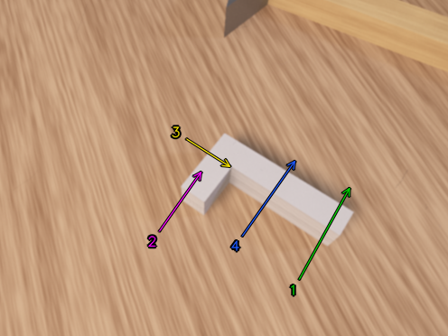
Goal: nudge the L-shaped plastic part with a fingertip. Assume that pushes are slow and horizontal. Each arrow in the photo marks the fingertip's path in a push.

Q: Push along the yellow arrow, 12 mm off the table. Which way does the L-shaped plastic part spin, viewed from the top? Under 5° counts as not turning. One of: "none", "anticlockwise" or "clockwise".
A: none
